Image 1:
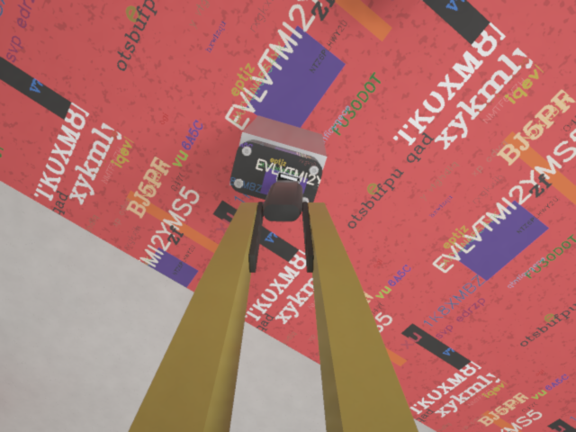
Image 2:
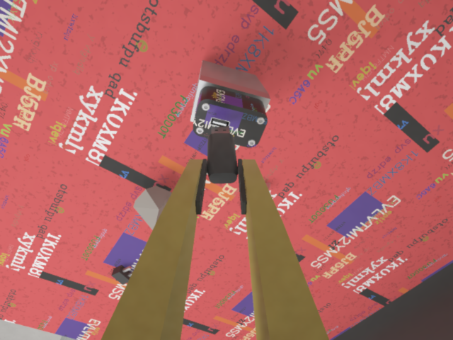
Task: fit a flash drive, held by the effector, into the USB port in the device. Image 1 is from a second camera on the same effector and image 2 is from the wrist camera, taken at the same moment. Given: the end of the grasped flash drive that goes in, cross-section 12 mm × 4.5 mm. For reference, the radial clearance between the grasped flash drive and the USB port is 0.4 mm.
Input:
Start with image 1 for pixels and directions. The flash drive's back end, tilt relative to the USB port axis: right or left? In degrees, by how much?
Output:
left, 2 degrees
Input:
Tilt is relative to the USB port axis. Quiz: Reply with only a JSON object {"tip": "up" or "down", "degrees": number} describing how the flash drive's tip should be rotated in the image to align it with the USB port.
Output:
{"tip": "down", "degrees": 2}
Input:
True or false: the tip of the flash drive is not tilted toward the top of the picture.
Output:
False
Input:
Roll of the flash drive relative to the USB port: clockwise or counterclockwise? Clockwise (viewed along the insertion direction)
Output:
counterclockwise
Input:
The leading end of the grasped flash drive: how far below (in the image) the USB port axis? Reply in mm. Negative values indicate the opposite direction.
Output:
1.1
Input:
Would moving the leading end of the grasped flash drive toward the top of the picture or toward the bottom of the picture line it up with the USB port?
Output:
up
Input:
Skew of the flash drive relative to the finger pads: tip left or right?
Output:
right
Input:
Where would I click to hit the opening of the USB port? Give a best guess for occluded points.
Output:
(288, 179)
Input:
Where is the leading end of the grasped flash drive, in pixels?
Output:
(287, 184)
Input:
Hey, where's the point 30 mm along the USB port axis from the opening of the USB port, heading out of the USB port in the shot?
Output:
(287, 189)
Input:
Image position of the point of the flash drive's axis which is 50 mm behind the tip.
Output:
(281, 211)
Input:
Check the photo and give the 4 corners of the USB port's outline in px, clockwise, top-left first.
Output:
(278, 171), (300, 178), (297, 186), (276, 180)
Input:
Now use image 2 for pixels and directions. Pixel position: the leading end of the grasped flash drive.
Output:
(220, 129)
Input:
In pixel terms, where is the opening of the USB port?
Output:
(219, 123)
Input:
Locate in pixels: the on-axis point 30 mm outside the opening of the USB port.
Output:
(219, 147)
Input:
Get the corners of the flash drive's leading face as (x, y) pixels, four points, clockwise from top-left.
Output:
(211, 126), (229, 126), (229, 132), (211, 132)
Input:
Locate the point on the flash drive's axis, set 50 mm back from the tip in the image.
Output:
(222, 175)
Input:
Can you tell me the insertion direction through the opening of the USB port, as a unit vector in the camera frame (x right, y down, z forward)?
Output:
[-0.01, -0.63, 0.78]
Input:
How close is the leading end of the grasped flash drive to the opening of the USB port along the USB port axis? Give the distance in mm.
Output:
10.3 mm
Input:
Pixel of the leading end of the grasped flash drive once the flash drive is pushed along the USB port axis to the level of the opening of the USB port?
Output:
(220, 121)
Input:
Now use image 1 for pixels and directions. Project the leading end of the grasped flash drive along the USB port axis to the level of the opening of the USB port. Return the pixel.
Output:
(287, 181)
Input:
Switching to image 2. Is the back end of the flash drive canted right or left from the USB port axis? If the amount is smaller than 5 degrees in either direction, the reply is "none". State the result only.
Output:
none
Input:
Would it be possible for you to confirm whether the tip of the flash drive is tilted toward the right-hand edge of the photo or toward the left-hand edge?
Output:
It is tilted toward the left-hand edge.
